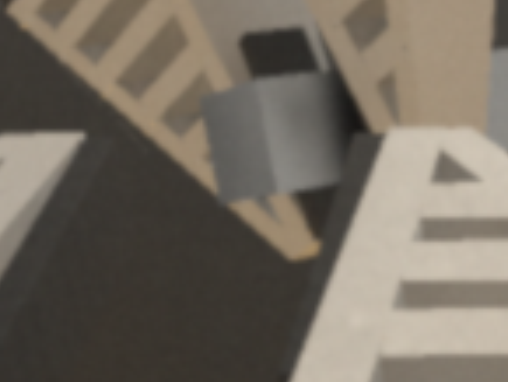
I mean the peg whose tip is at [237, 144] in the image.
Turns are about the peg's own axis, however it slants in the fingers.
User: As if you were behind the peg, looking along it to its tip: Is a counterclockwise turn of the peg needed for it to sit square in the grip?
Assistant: no
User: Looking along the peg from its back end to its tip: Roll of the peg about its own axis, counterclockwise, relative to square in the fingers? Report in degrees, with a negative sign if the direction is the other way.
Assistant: +17
